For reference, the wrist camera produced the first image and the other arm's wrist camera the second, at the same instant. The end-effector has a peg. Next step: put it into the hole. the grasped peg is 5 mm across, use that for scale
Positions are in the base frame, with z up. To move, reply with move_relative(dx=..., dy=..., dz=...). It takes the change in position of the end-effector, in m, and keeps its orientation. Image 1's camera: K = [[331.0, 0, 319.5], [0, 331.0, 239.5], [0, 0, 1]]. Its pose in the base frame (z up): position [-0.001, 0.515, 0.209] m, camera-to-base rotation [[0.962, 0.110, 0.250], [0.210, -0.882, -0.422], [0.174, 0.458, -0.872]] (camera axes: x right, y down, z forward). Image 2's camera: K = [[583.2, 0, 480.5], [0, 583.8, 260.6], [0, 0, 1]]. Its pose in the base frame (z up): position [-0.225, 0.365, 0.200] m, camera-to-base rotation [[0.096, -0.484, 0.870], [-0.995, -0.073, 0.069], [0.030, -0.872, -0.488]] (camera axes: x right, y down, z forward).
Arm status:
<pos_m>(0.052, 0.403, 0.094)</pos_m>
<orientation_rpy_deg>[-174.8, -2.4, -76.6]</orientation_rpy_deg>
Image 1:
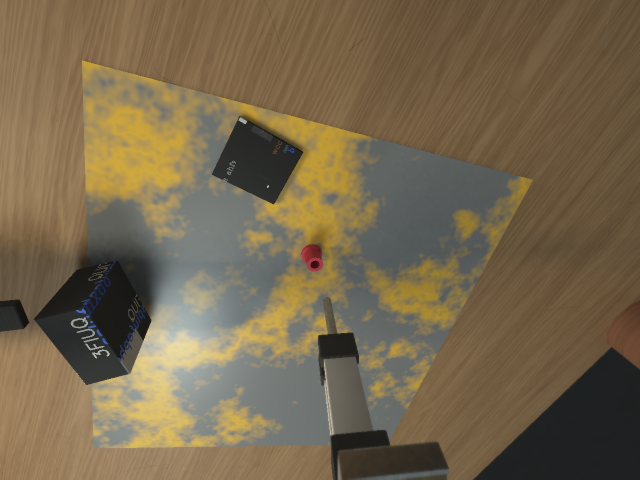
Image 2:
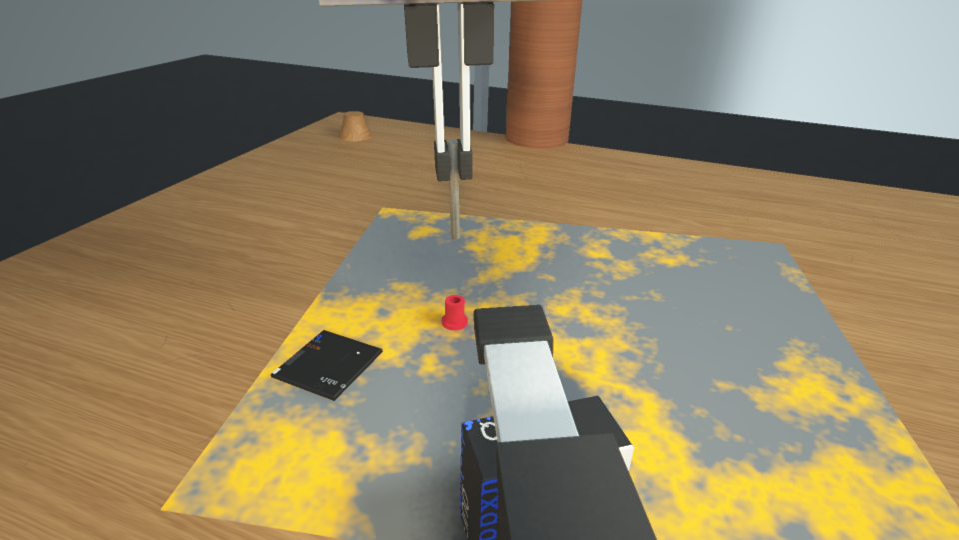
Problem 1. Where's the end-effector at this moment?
(0.052, 0.403, 0.094)
